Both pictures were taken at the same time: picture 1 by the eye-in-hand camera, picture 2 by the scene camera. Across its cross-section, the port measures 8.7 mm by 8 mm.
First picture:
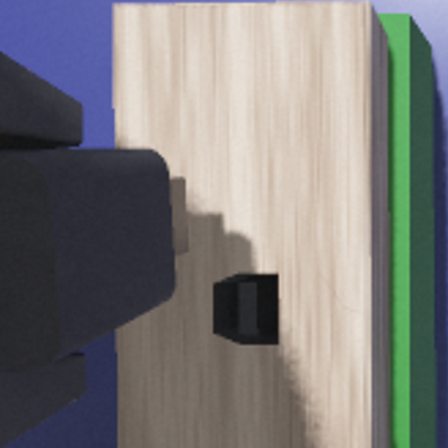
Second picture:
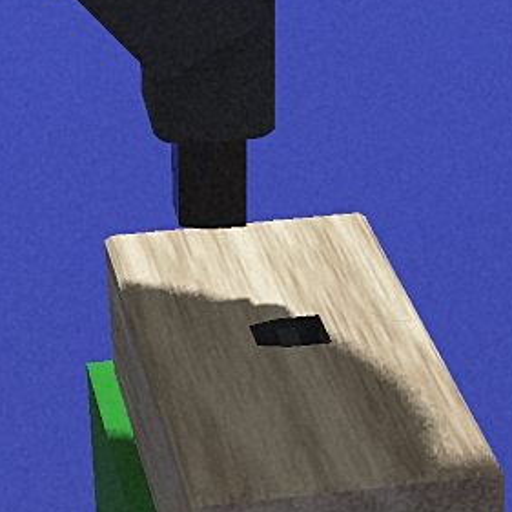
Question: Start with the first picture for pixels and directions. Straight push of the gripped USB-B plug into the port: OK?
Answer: Not yet. Tilt the gripped USB-B plug's tail end 8° toward the top of the picture, pivoting on its tip. Shift the gripped USB-B plug 11 mm toward the bottom of the picture and 6 mm toward the viewer. Then slide it straight in.
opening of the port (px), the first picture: (246, 308)
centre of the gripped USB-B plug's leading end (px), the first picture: (154, 214)
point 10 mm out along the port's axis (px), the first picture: (218, 315)
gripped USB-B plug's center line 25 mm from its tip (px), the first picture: (32, 246)
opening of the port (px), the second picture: (289, 332)
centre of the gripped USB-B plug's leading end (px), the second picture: (208, 213)
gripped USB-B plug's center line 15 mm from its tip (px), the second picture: (207, 87)
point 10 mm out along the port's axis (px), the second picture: (285, 244)
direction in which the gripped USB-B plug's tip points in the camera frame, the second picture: [-0.02, 0.84, 0.55]
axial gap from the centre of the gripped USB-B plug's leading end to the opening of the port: 10 mm
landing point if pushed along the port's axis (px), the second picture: (213, 303)
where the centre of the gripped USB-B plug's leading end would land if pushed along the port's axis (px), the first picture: (189, 217)
